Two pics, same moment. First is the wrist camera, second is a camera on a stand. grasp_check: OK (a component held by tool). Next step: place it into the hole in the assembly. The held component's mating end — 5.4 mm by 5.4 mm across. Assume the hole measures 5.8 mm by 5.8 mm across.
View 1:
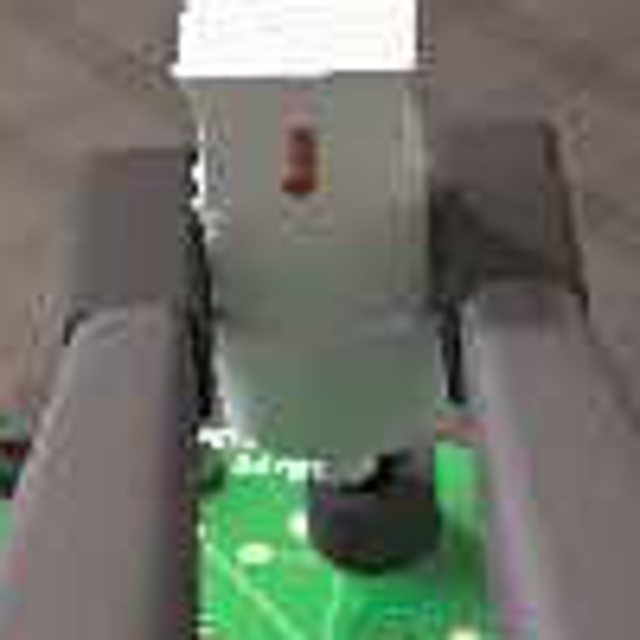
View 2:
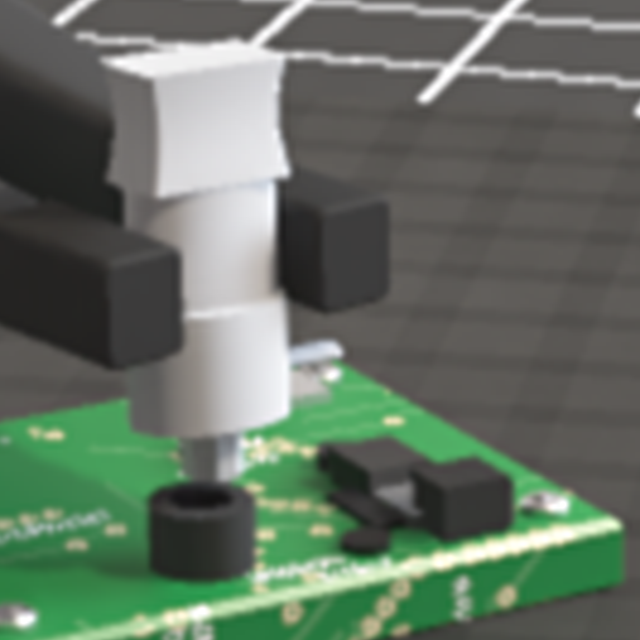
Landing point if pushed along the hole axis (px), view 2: (213, 491)
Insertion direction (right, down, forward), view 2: [-0.06, 0.90, 0.42]
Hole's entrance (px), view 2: (201, 499)
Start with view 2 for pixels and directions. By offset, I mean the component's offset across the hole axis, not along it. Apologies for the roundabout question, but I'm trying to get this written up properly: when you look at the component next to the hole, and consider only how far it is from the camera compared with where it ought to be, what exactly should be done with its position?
Move it closer to the camera
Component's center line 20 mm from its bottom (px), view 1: (319, 254)
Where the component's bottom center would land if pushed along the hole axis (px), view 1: (342, 474)
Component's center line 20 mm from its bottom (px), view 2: (202, 262)
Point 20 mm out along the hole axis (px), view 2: (193, 291)
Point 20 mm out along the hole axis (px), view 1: (357, 254)
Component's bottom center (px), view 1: (341, 457)
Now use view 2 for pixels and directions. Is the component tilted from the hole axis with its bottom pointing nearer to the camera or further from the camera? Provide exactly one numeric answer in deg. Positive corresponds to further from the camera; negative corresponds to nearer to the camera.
-3
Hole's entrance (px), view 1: (370, 465)
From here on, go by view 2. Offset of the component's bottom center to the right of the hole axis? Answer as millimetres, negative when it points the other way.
1
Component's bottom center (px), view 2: (212, 473)
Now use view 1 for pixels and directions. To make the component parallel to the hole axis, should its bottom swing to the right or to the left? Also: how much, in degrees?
1° left
